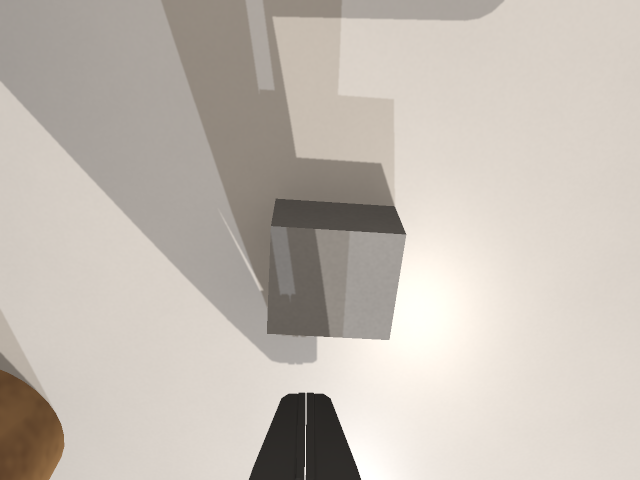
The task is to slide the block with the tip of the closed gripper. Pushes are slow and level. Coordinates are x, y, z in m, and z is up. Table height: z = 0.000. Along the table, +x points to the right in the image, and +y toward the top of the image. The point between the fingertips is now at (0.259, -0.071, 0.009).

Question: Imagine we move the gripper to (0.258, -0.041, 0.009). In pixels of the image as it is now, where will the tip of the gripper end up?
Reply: (299, 277)

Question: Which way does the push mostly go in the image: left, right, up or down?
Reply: up

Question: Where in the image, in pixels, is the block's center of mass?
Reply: (332, 268)

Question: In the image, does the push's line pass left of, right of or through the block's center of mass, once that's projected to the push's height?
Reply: Left of it

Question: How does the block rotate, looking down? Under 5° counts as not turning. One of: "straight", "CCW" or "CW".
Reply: CW
